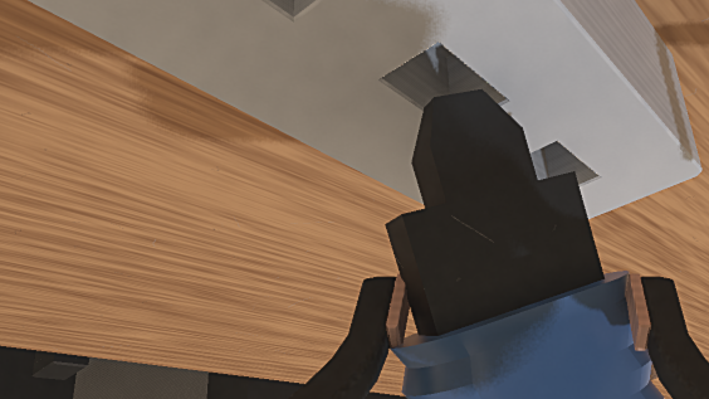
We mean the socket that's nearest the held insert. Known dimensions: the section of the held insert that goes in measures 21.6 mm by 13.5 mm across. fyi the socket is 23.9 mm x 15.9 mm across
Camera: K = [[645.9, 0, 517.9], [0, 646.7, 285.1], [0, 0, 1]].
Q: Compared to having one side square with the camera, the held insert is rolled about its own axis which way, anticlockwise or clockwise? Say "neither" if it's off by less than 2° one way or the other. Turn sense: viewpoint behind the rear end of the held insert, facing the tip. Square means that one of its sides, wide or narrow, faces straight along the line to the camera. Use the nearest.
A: clockwise
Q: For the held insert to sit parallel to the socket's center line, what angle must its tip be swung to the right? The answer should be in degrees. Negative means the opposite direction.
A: +11
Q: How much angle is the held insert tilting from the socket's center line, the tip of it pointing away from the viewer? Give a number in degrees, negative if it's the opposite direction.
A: -25
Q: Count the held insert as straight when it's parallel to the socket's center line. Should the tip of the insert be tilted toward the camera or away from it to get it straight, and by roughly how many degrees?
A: Away from the camera, 25°
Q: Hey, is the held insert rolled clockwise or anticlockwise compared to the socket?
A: anticlockwise
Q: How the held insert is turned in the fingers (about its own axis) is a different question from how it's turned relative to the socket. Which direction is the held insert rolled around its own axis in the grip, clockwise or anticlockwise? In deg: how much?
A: clockwise, 26°
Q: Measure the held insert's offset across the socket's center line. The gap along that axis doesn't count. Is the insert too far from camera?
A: No
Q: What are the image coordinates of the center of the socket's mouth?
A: [446, 90]
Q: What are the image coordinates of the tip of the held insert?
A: [452, 98]
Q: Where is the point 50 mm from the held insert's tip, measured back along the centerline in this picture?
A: [517, 320]
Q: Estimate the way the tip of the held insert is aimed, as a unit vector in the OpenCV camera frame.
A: [-0.28, -0.96, -0.07]
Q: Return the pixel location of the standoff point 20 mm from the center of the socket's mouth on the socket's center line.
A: [453, 168]
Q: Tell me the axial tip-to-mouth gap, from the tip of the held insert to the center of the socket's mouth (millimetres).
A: 4.1 mm
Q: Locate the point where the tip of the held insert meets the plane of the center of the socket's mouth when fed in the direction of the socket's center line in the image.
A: [451, 83]
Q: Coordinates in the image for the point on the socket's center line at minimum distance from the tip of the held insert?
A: [448, 105]
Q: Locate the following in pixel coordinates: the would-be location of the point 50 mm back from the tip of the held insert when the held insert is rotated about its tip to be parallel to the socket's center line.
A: [474, 317]
